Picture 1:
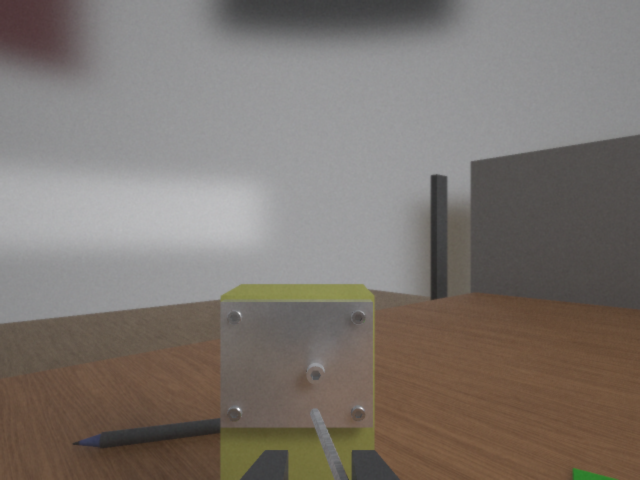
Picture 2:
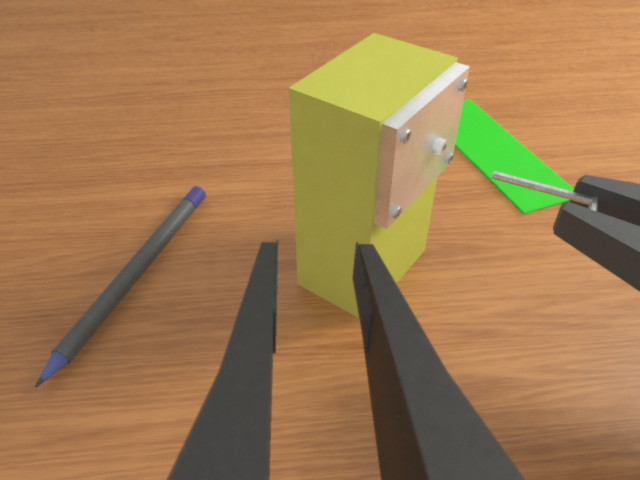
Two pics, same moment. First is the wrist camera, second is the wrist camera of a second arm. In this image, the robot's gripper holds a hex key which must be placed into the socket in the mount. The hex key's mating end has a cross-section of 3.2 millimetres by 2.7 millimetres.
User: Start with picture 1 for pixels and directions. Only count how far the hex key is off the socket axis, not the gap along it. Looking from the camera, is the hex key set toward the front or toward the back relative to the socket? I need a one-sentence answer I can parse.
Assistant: It is set toward the back.
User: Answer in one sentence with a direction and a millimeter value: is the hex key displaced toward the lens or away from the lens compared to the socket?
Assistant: It is displaced 4 mm away from the lens.
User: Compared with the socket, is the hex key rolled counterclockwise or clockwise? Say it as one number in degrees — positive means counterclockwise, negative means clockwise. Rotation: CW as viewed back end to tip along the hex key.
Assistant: 0
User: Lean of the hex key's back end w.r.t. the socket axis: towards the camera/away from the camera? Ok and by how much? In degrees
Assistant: away, 1 degree
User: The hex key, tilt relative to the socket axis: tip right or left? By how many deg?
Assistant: left, 11 degrees
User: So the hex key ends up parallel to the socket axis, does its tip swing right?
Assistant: yes
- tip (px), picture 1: (314, 412)
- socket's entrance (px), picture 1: (315, 375)
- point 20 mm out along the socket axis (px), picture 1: (314, 397)
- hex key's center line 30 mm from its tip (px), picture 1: (338, 471)
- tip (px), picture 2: (492, 174)
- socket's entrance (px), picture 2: (444, 148)
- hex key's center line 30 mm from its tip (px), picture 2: (571, 195)
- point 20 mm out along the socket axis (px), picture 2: (490, 165)
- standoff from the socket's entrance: 22 mm
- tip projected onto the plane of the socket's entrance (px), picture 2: (442, 156)
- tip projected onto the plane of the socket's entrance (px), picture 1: (315, 386)
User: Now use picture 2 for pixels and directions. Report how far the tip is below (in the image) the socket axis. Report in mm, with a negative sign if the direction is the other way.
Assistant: 3
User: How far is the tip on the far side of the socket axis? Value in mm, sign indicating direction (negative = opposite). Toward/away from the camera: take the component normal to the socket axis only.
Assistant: 2
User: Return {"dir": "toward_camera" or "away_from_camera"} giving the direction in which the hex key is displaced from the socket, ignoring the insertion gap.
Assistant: {"dir": "away_from_camera"}
